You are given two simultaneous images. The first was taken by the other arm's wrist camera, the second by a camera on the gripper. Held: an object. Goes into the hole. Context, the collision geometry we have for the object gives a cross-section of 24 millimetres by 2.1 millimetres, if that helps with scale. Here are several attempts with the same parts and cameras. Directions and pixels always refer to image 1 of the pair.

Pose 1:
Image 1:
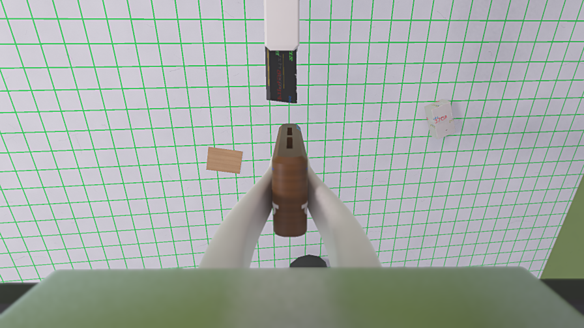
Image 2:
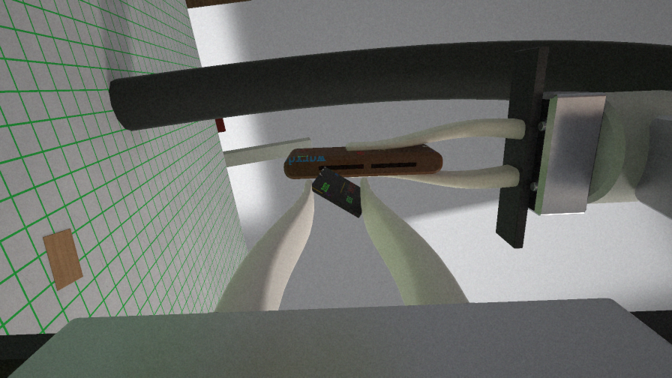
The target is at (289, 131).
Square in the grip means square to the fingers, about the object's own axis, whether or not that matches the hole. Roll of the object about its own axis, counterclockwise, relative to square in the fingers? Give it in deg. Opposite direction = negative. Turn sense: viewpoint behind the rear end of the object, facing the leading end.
-31

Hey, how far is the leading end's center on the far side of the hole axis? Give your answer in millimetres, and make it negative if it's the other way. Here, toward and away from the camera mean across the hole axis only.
-1.2

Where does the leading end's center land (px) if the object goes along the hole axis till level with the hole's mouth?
(283, 131)

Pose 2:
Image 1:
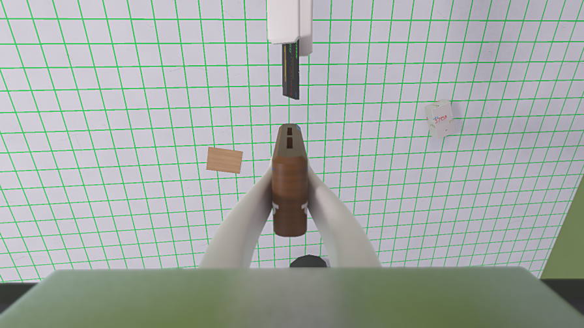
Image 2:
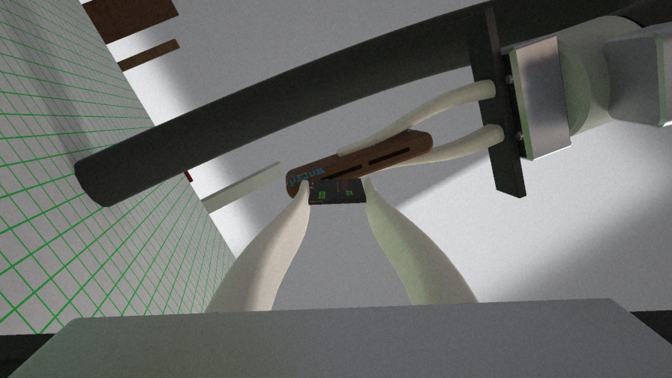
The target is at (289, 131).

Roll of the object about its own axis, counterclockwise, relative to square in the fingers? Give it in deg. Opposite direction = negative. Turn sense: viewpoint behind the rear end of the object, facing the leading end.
0

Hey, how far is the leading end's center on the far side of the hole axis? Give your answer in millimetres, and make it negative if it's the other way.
+4.9

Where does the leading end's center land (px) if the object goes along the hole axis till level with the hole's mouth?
(291, 129)

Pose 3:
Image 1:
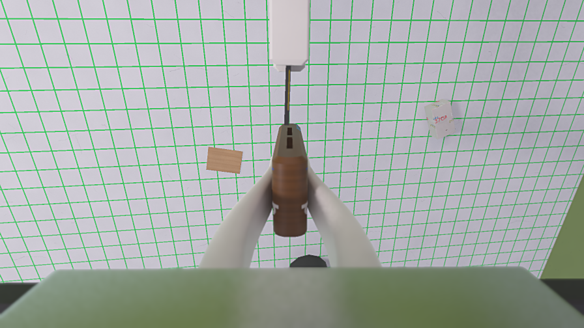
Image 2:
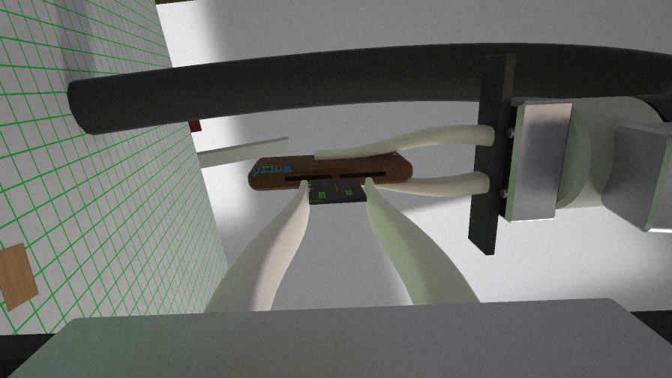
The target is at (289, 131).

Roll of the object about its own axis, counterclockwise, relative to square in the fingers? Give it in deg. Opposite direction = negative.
0

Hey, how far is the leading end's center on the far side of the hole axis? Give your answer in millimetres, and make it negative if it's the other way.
-12.6

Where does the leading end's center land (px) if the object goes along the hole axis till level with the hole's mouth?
(286, 135)

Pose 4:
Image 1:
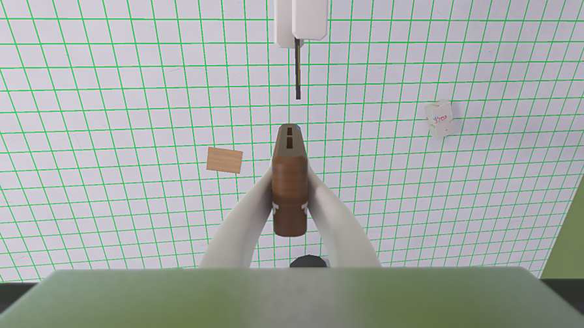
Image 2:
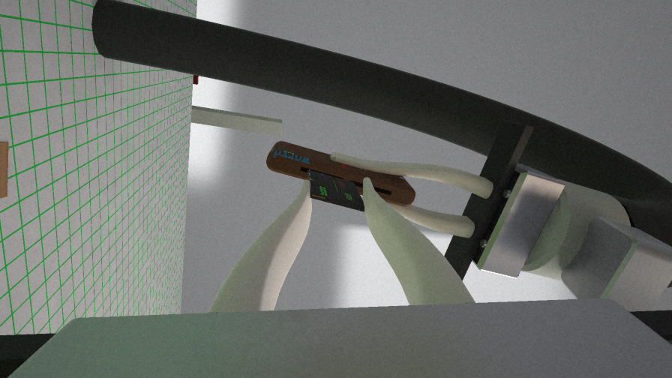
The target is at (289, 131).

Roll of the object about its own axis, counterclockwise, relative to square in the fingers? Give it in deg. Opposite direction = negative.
-21

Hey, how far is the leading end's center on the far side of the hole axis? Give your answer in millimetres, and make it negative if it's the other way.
-3.1

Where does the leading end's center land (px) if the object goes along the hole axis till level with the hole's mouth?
(298, 132)

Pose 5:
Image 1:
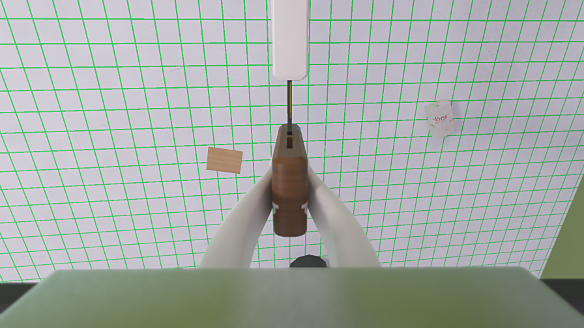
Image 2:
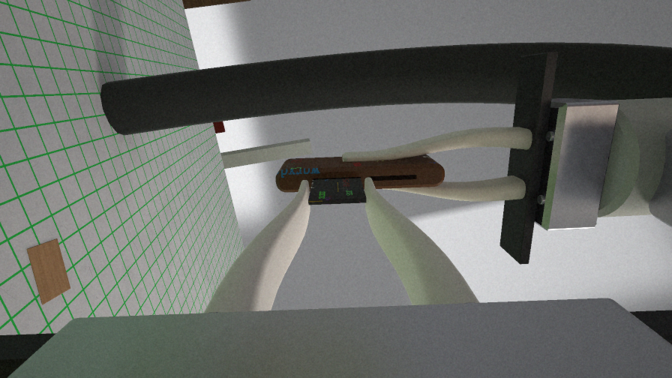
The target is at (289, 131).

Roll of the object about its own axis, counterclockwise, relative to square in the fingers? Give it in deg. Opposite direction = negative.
0

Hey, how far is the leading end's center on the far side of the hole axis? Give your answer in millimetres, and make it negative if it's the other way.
0.0

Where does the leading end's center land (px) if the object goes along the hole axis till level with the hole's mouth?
(289, 131)
